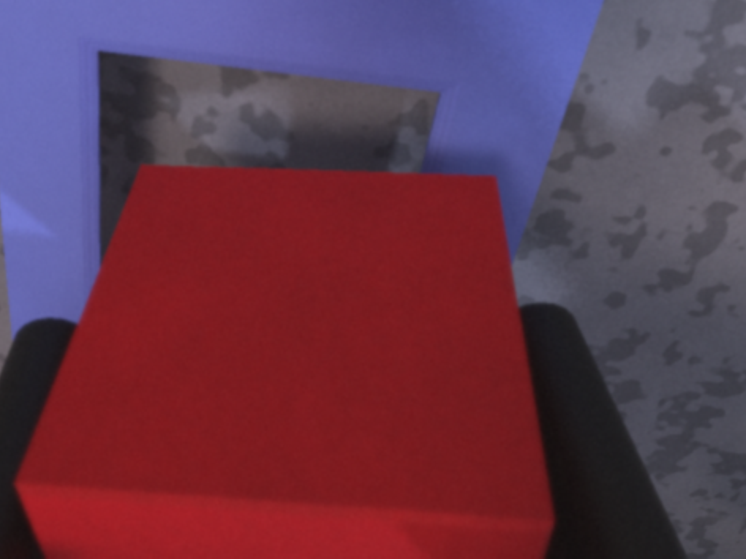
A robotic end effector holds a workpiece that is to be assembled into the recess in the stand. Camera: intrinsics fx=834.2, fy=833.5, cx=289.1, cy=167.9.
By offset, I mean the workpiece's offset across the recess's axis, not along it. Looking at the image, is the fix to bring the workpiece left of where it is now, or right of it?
The fix is to bring it left.

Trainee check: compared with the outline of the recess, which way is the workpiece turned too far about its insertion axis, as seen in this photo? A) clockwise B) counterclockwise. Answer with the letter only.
B

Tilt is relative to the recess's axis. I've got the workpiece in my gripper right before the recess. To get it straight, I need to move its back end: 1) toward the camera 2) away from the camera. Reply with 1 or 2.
1

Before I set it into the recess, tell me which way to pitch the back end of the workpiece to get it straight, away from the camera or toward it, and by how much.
Toward the camera by 4°

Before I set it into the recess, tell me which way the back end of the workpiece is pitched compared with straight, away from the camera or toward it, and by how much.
Away from the camera by 4°

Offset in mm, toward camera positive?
-4.6 mm

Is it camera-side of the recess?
No.

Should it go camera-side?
Yes.

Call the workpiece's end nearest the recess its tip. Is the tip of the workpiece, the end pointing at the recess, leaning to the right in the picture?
Yes

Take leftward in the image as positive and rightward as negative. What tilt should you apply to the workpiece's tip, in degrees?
3°

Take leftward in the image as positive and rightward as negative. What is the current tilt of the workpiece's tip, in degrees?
-3°
